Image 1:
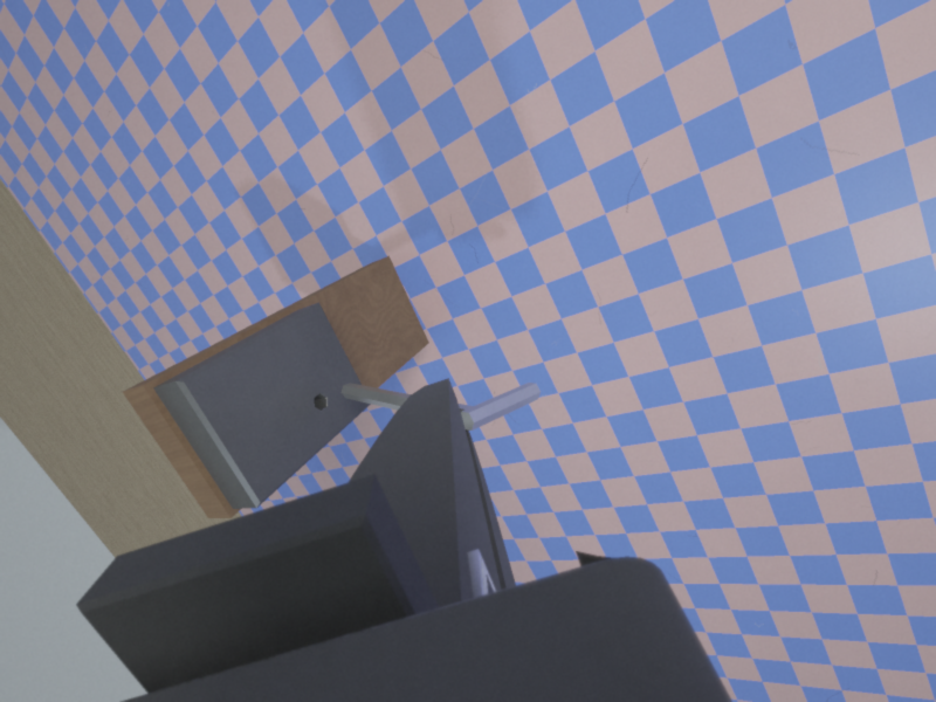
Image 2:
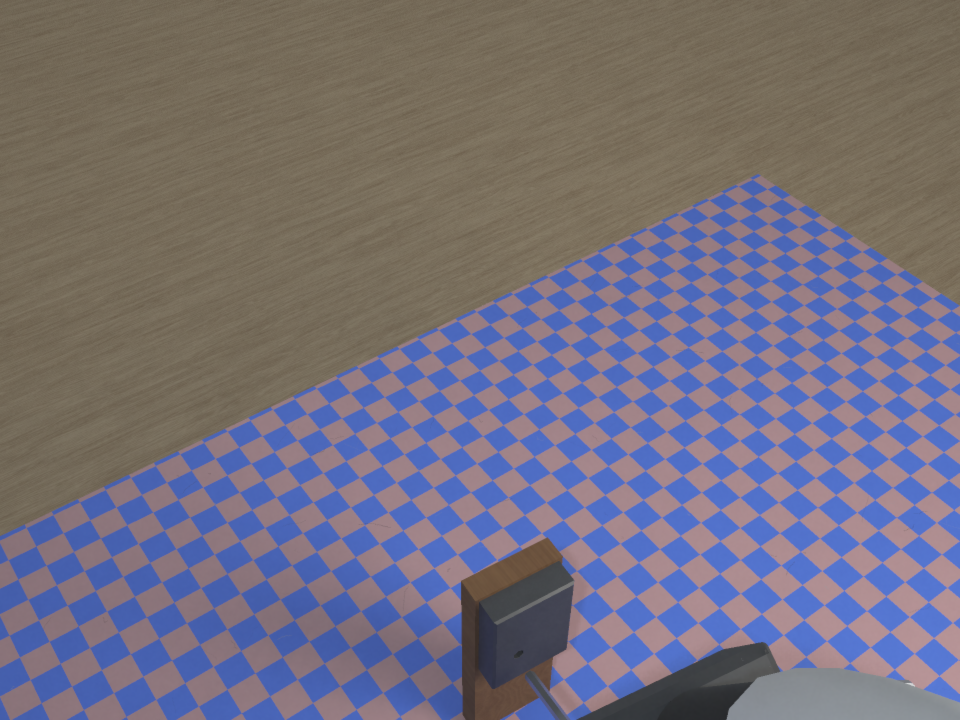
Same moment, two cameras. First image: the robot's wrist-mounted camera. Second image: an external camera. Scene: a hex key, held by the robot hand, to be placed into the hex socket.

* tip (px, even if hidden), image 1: [347, 390]
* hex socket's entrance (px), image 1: [320, 402]
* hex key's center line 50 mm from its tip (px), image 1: [414, 404]
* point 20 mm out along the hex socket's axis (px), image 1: [352, 396]
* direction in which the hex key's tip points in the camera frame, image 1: [-0.67, -0.04, 0.74]
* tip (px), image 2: [529, 674]
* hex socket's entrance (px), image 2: [518, 654]
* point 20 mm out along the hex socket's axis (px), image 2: [536, 680]
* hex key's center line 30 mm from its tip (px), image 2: [552, 705]
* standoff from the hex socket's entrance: 11.6 mm
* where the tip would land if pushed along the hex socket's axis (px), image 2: [518, 659]
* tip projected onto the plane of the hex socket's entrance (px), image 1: [329, 394]

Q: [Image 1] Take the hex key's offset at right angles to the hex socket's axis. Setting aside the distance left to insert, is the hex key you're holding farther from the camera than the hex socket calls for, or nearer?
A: Farther

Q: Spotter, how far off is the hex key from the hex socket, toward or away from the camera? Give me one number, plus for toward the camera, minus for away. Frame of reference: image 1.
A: -5.9 mm

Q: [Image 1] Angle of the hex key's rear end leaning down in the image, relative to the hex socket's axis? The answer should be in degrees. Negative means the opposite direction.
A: 12

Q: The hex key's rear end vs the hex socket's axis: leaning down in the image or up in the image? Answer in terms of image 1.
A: down

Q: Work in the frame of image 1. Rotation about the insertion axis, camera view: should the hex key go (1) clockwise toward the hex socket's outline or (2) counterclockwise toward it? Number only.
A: 2

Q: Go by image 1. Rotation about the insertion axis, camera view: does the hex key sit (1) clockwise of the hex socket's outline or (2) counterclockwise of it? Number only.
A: 1

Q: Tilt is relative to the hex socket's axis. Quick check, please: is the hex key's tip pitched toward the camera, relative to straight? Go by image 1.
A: No

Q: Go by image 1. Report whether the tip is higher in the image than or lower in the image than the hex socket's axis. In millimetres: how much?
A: higher, 2.7 mm

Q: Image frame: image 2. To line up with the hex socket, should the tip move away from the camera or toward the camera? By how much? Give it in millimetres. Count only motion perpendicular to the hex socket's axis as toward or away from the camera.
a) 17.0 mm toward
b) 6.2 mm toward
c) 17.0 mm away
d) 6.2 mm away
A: b

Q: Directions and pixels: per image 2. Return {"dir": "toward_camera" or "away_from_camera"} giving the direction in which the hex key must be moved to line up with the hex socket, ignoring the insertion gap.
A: {"dir": "toward_camera"}
